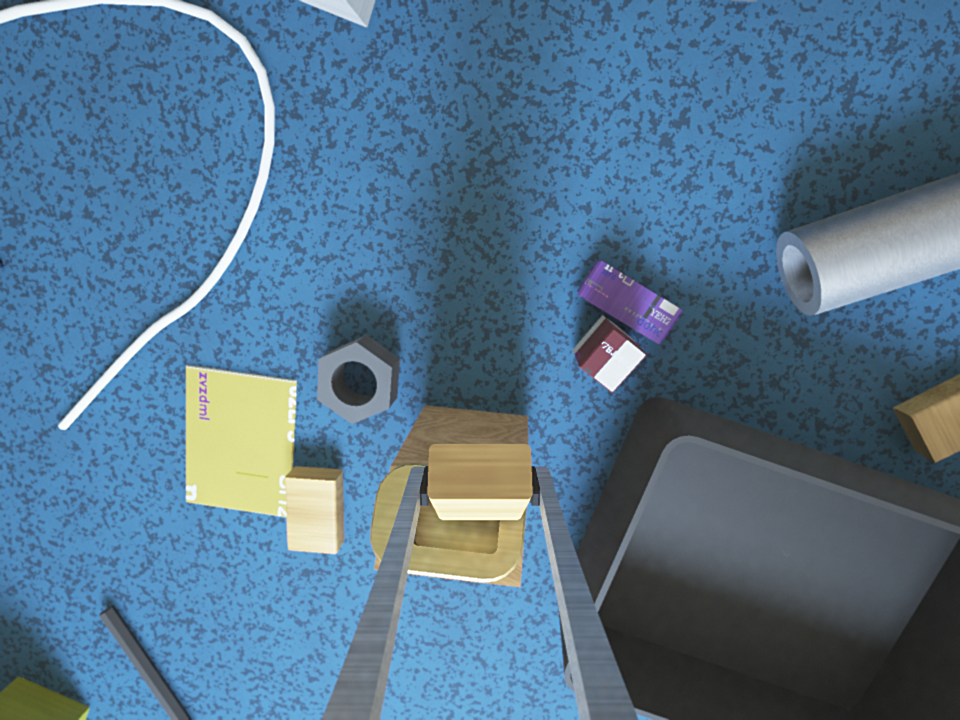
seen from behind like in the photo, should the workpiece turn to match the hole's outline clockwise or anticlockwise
clockwise
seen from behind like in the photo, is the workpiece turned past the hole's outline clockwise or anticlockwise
anticlockwise
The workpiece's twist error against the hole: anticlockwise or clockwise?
The twist error is anticlockwise.
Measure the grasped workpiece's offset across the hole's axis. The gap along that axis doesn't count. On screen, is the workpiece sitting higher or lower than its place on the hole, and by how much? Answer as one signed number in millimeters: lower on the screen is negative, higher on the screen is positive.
+7.9 mm
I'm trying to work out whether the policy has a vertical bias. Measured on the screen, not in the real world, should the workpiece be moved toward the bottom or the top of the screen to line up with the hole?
Bottom
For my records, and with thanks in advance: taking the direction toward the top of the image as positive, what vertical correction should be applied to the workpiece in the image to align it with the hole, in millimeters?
-7.9 mm
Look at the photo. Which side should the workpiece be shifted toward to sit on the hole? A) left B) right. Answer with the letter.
A
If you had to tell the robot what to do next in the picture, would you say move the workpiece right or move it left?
I'd say move it left.
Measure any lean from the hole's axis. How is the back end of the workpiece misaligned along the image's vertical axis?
Tilted up
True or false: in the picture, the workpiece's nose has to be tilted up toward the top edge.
True
